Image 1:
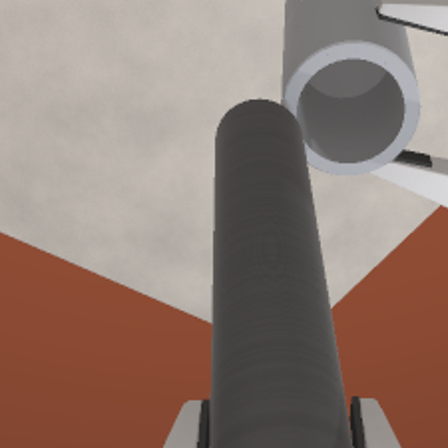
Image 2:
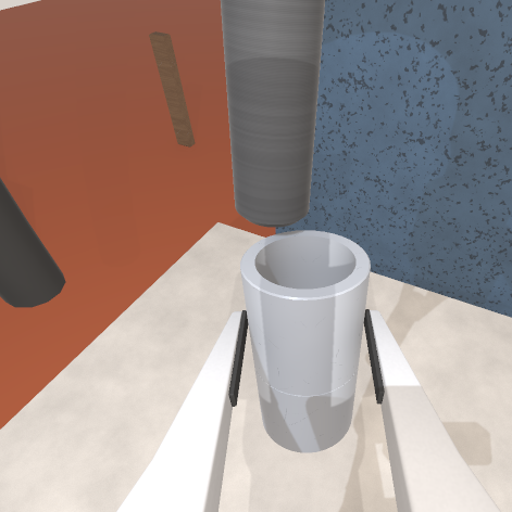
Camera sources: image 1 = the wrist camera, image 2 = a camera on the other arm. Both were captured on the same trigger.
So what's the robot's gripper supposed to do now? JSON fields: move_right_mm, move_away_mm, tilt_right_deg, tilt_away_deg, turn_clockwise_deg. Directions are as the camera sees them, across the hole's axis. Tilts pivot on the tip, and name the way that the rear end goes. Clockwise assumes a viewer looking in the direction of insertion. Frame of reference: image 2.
{"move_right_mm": 8.7, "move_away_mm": -21.1, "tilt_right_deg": -4, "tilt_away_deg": 4, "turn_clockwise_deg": 0}
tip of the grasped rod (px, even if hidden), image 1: (259, 139)
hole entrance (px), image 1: (350, 114)
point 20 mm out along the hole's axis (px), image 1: (354, 159)
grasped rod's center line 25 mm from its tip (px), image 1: (263, 193)
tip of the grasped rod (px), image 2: (272, 212)
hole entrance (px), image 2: (305, 259)
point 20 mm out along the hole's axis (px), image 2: (304, 183)
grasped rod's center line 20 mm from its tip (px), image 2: (272, 141)
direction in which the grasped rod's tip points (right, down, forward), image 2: [-0.09, 0.71, 0.70]
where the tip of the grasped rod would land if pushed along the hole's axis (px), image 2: (273, 224)
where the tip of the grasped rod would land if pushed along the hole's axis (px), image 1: (259, 131)
